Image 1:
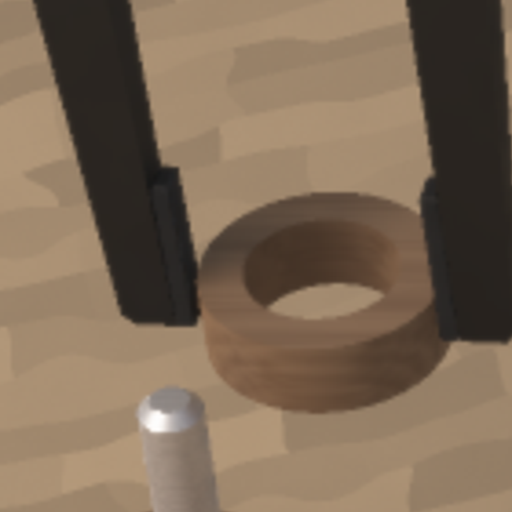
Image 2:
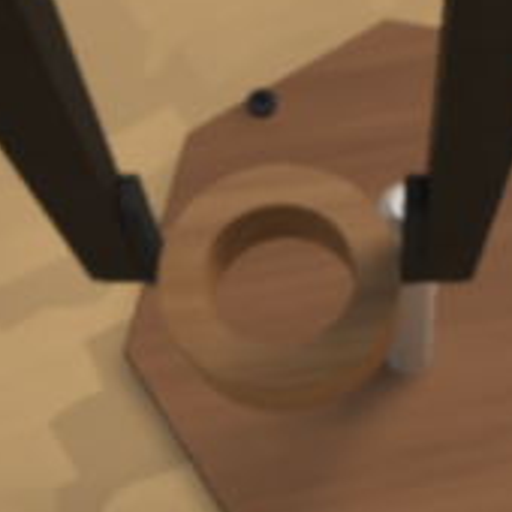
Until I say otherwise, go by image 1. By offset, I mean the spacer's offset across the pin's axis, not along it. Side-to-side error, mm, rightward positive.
20 mm
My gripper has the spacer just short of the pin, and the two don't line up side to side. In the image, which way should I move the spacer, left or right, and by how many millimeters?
Left, 20 mm
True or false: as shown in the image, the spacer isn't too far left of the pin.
True
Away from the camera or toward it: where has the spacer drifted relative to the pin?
Away from it
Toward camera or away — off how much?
8 mm away from the camera.
